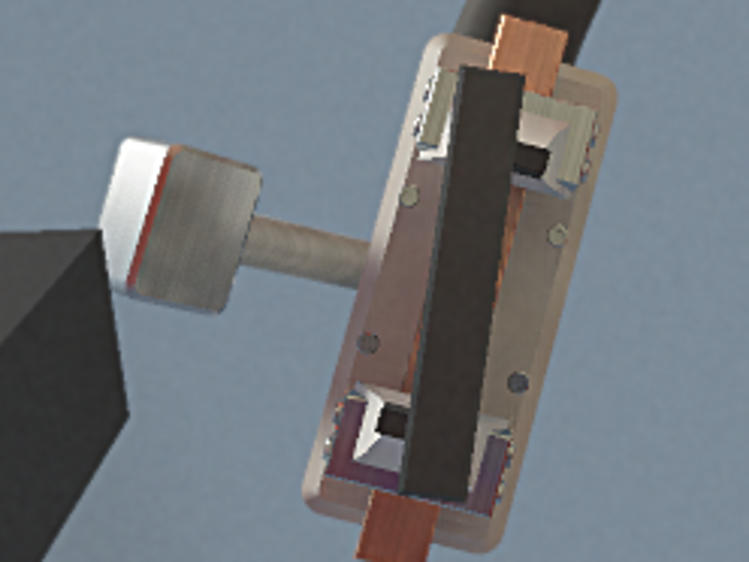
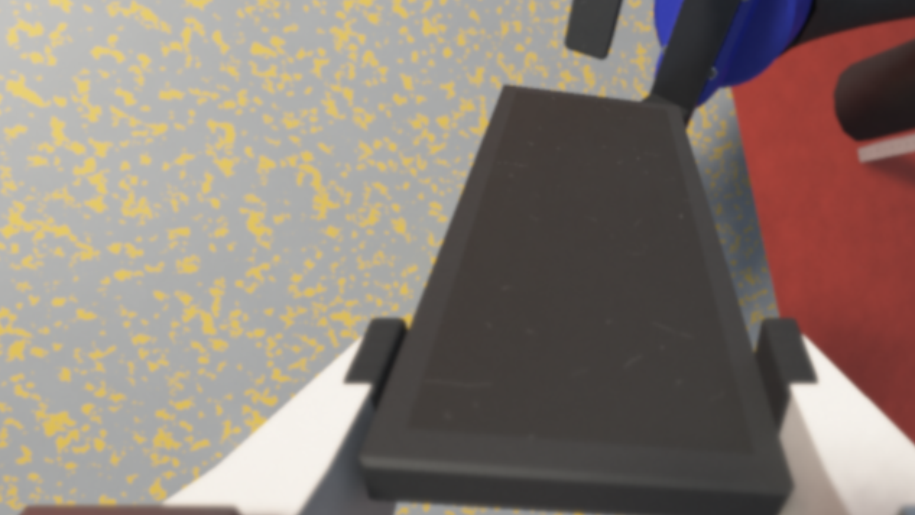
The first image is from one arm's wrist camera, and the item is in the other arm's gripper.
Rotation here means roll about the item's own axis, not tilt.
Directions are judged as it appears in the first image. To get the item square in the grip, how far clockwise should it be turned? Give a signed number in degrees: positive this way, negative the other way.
7.1
